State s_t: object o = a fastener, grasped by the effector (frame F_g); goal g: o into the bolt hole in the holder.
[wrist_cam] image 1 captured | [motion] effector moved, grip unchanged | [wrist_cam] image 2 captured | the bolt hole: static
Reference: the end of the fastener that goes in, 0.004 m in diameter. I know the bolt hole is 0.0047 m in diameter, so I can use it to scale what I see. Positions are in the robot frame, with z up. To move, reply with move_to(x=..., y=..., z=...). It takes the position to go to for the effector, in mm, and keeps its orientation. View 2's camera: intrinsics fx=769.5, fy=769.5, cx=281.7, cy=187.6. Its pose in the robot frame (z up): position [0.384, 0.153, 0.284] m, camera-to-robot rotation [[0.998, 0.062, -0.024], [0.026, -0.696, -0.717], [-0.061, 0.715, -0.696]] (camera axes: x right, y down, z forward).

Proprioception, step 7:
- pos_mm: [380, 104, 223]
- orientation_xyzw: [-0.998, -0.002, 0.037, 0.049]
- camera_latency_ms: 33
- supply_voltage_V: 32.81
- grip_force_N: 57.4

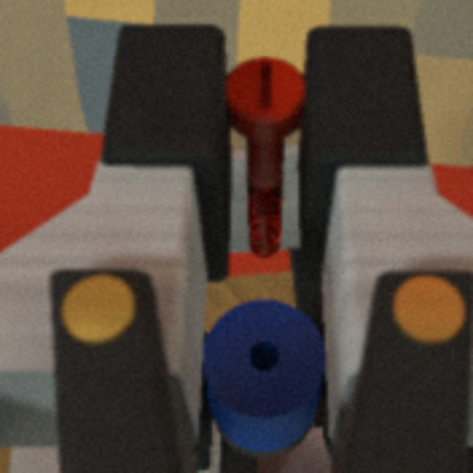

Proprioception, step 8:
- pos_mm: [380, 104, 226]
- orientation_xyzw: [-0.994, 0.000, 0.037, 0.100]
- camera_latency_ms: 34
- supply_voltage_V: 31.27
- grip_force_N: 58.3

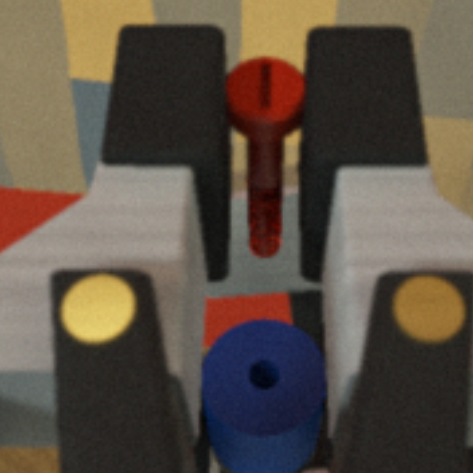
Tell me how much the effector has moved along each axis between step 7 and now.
[0, 0, 3]
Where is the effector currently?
[380, 104, 226]
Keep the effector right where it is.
move_to(x=380, y=104, z=226)
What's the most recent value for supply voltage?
31.27 V
